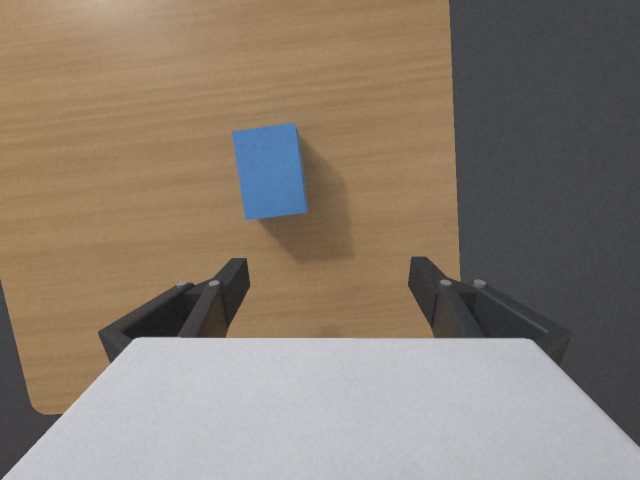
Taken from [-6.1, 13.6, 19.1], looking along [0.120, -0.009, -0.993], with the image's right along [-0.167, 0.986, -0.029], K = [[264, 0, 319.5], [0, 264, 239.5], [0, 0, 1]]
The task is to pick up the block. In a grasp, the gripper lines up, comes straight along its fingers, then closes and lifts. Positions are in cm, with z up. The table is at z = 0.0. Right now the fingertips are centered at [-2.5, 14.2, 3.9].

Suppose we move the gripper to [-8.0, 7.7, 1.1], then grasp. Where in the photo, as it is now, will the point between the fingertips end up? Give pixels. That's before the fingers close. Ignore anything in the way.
[247, 166]

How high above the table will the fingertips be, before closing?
1.1 cm

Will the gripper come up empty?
No.

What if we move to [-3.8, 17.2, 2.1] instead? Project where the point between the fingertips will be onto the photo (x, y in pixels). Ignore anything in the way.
[377, 254]

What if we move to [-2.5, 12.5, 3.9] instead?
[298, 267]

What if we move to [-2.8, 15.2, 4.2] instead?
[346, 271]

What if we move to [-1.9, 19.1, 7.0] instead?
[426, 317]

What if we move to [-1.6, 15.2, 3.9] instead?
[341, 289]

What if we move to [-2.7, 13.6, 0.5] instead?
[320, 256]

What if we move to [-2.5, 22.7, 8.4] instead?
[526, 332]
